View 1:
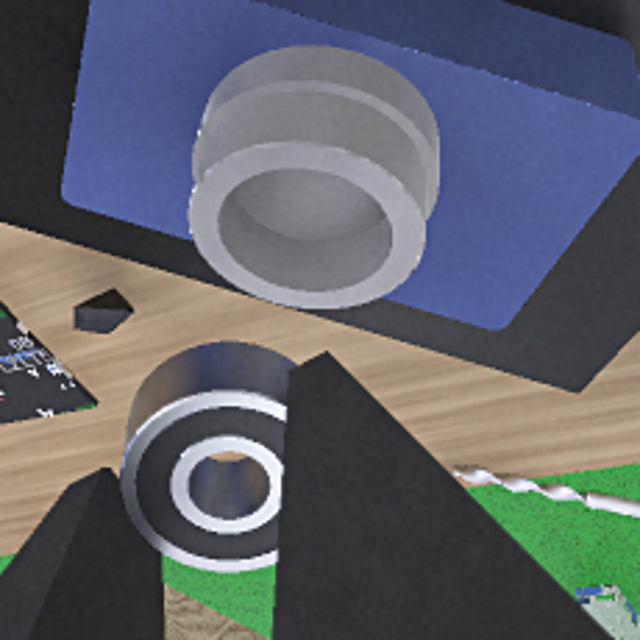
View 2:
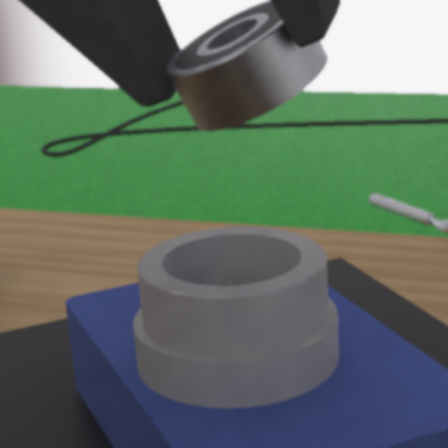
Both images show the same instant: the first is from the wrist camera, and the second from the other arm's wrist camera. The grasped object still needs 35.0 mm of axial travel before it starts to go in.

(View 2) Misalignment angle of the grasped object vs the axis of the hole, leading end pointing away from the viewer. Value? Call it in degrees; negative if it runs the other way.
6
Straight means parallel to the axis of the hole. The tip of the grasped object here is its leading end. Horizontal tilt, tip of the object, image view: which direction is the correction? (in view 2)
Left
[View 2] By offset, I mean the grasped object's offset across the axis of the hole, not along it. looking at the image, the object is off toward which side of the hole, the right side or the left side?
the right side
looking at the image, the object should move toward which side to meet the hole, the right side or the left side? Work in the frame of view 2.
the left side
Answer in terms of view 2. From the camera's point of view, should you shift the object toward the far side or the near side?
The far side
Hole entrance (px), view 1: (303, 233)
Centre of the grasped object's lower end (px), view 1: (228, 429)
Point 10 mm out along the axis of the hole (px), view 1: (296, 279)
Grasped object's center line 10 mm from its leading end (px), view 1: (228, 475)
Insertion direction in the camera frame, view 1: [0.18, -0.66, 0.73]
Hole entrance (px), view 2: (231, 258)
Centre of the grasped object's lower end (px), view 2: (260, 89)
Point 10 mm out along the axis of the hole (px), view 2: (228, 212)
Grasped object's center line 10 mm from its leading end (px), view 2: (236, 43)
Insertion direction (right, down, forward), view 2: [0.06, 0.92, 0.38]
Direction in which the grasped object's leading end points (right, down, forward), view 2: [0.46, 0.78, 0.42]
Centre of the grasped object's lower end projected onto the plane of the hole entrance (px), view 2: (268, 260)
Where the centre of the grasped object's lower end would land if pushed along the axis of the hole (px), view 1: (265, 248)
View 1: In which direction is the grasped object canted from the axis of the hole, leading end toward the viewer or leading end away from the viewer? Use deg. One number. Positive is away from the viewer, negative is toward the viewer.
24
